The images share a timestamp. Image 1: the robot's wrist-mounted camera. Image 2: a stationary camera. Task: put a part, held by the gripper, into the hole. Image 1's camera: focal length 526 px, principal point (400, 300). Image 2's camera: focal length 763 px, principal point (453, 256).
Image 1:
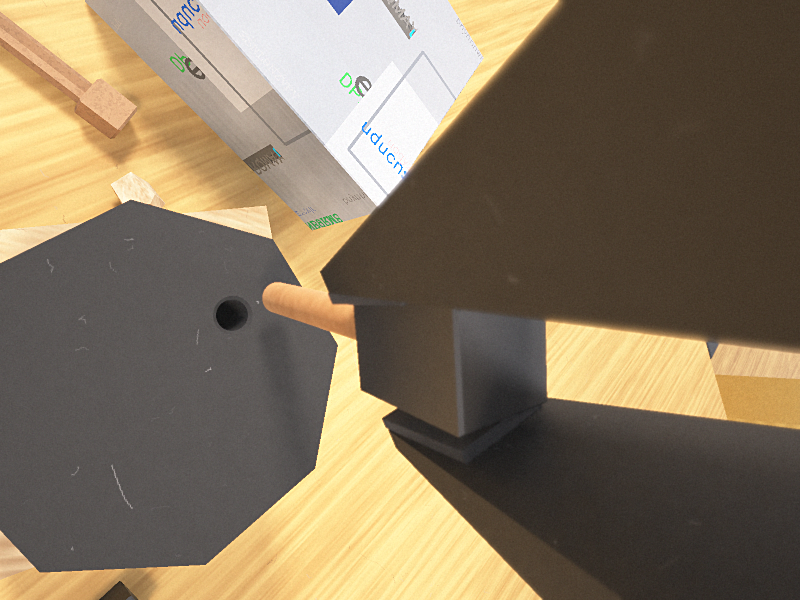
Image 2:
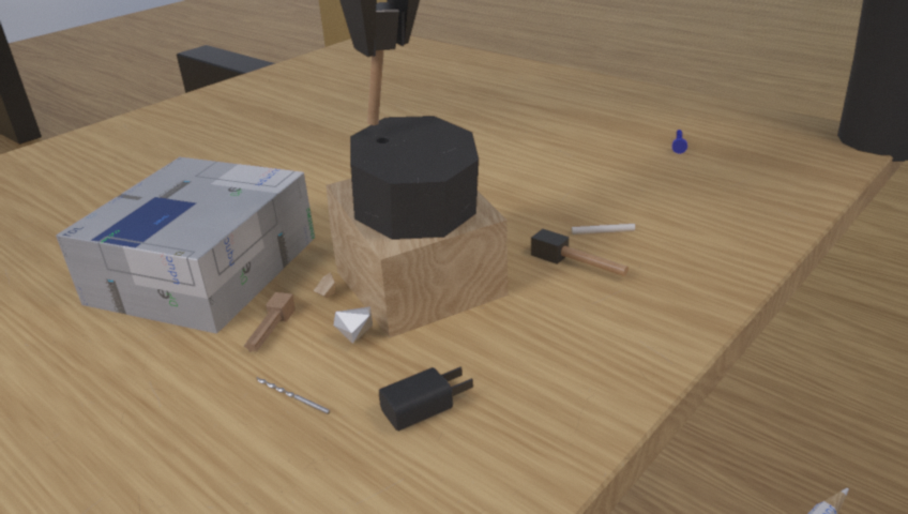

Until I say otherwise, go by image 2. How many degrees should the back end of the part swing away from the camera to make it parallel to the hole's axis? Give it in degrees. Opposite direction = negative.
-5
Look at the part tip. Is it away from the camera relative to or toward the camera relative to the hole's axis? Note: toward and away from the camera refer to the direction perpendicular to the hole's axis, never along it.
Away
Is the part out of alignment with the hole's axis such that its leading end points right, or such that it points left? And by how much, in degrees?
Left, 6°
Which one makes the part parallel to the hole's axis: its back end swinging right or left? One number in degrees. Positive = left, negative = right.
6
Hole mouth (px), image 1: (233, 315)
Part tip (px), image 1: (277, 297)
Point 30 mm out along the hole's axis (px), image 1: (271, 316)
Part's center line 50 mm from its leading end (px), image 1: (394, 329)
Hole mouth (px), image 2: (382, 139)
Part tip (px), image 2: (372, 122)
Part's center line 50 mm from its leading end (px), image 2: (378, 47)
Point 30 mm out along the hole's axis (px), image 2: (381, 97)
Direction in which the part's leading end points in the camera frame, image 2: [-0.12, 0.82, 0.55]
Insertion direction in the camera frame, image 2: [-0.02, 0.77, 0.64]
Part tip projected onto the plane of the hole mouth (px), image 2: (373, 134)
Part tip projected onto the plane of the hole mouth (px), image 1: (266, 298)
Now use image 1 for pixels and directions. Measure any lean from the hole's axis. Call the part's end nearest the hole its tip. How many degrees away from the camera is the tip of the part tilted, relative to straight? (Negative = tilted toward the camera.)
-3°
